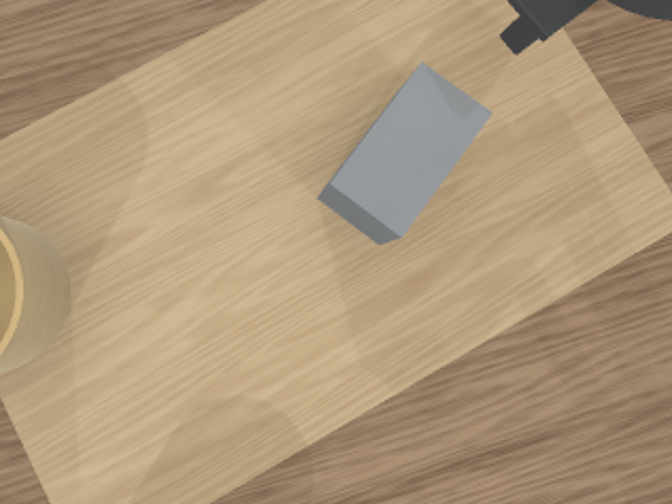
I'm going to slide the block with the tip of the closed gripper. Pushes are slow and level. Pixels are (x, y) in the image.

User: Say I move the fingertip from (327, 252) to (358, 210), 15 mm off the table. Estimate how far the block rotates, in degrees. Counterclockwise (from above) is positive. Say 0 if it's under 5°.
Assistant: 0
